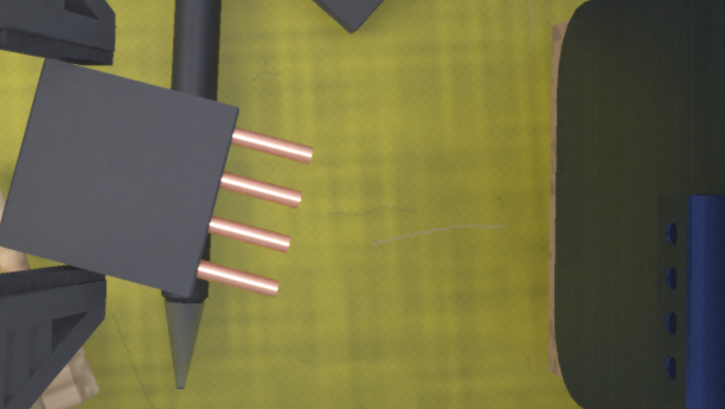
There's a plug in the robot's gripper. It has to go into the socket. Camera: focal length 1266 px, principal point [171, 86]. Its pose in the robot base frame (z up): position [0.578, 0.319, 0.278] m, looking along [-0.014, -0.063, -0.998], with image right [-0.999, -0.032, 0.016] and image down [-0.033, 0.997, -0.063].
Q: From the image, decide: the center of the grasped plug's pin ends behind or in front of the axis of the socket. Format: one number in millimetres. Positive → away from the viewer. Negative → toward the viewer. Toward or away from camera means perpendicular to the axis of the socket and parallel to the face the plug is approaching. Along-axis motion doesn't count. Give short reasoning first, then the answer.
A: Tip at [293, 222], socket at [671, 300]
Gap along the axis ≈ 43.9 mm
Pushed straight in, it lands at [687, 234]
Its miss has a component of 17.7 px toward the viewer
Scale that way ≈ 3.68 px/mm
Offset = 17.7 / 3.68 = 4.8 mm
=> -4.8
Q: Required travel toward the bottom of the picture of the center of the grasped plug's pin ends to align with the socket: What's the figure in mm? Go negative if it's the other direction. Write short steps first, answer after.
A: Tip at [293, 222], socket at [671, 300]
Gap along the axis ≈ 43.9 mm
Pushed straight in, it lands at [687, 234]
Its miss has a component of 66.4 px toward the top of the picture
Scale that way ≈ 8.95 px/mm
Offset = 66.4 / 8.95 = 7.4 mm
=> 7.4
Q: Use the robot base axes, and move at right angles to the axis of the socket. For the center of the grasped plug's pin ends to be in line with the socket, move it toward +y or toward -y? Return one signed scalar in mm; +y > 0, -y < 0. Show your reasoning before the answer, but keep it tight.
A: Move toward the bottom of the picture ≈ 7.4 mm, along [0.00, 1.00, 0.07]
Move away from the viewer ≈ 4.8 mm, along [0.00, 0.07, -1.00]
y: 7.4 × 1.0 + 4.8 × 0.07 = 7.7 mm
=> 7.7
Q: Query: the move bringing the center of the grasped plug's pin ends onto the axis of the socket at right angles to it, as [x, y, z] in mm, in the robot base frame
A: [0.0, 7.7, -4.3]
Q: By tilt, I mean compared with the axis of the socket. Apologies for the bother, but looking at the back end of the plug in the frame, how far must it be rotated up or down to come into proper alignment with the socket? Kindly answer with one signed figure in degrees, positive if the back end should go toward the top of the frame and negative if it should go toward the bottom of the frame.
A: -13°
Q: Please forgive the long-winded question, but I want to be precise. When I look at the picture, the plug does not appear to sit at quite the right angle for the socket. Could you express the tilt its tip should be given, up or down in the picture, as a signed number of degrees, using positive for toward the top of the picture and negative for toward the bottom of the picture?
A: +13°
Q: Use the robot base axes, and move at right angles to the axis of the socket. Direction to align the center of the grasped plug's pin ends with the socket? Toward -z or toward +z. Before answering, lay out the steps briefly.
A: Move toward the bottom of the picture ≈ 7.4 mm, along [0.00, 1.00, 0.07]
Move away from the viewer ≈ 4.8 mm, along [0.00, 0.07, -1.00]
z: 7.4 × 0.07 + 4.8 × -1.0 = -4.3 mm
=> -z
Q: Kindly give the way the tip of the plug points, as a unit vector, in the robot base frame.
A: [-0.97, 0.22, 0.05]
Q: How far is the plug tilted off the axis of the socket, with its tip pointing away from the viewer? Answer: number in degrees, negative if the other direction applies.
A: -2
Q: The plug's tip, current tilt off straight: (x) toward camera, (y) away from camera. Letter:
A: x
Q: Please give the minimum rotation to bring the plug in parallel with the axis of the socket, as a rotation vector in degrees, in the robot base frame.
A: [0, -3, 13]
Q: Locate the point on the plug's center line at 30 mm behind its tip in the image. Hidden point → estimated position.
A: [33, 153]
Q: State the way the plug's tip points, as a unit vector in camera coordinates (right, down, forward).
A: [0.97, 0.25, -0.05]
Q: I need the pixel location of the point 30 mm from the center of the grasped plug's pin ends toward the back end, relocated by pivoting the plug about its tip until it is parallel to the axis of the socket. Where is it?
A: [23, 213]
